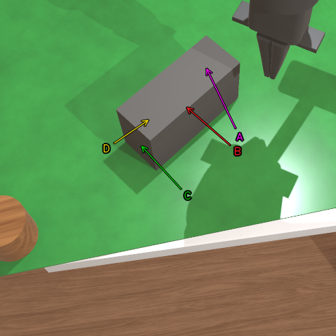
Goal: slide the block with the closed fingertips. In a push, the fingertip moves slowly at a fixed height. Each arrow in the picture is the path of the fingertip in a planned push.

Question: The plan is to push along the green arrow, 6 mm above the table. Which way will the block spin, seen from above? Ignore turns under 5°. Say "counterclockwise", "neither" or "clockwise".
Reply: clockwise
